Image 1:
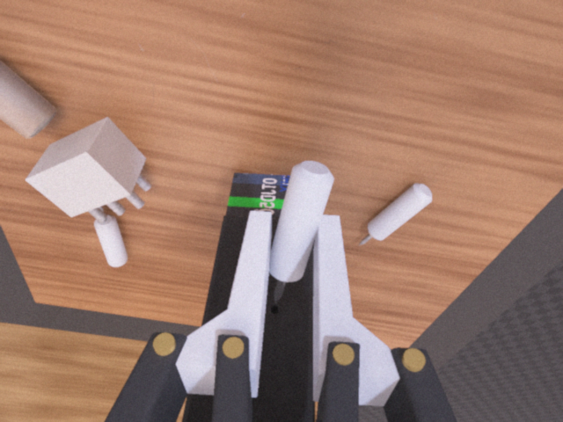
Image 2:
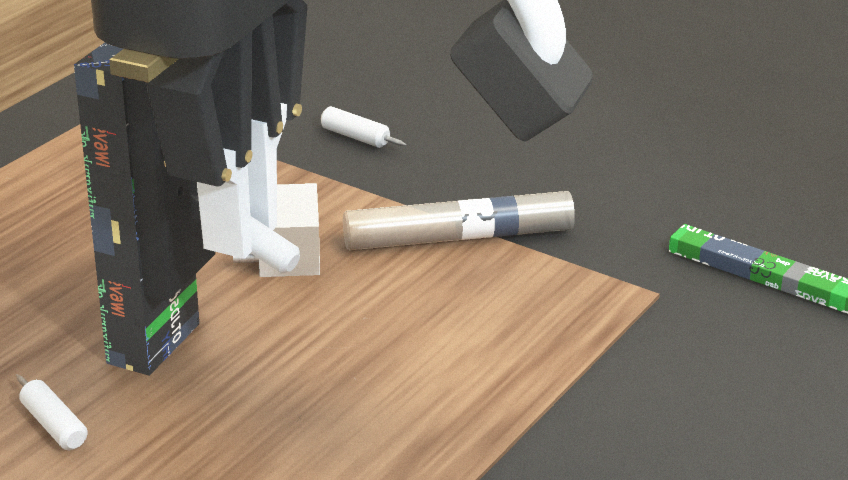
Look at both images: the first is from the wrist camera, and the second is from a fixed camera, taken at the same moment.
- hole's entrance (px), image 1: (275, 309)
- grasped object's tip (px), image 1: (275, 302)
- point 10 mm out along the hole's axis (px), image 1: (275, 293)
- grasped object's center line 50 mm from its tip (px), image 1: (314, 170)
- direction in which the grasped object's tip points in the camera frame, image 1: [-0.21, 0.82, 0.52]
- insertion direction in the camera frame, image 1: [-0.02, 0.68, 0.73]
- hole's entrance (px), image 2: (180, 191)
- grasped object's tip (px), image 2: (189, 193)
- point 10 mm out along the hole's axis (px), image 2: (203, 196)
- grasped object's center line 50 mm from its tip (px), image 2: (291, 261)
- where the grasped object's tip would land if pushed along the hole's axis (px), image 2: (180, 191)
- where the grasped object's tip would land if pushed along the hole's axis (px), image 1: (275, 309)
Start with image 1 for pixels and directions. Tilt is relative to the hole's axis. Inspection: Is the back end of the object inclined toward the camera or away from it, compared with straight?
The back end is inclined 14.5° away from the camera.
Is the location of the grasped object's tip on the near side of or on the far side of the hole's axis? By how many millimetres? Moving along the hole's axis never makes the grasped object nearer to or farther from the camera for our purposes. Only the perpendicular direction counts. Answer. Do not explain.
far side, 0.1 mm
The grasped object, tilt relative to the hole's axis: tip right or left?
left
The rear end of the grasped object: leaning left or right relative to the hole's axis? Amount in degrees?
right, 11.1°
